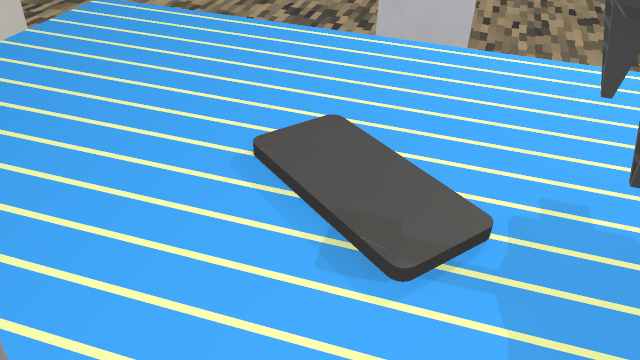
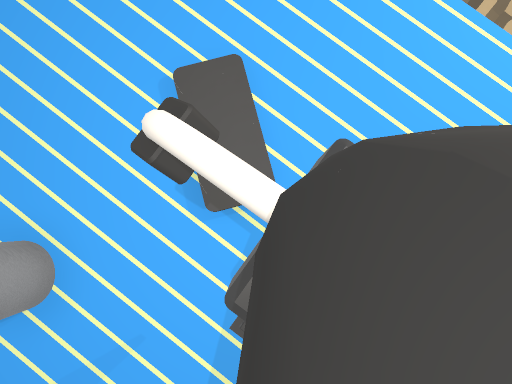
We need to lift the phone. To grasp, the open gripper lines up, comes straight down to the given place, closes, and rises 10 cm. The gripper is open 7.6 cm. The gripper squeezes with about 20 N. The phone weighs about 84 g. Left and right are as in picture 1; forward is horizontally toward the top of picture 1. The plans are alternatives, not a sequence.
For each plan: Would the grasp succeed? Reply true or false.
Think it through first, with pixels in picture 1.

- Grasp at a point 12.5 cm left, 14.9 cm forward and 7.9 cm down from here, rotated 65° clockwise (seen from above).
Open fingertips: [267, 124] and [371, 119]
Their height above the table: 0.7 cm
Way in: clear.
The fingers overlap it by 0.2 cm from their tips.
They meet a corner or a slope.
That's too steep for friction to hold.
Answer: false

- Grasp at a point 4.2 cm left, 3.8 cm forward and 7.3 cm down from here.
Open fingertips: [464, 258] and [472, 177]
Their height above the table: 1.2 cm
Way in: clear.
Between the pads: nothing. They close 0.3 cm short of it.
Answer: false
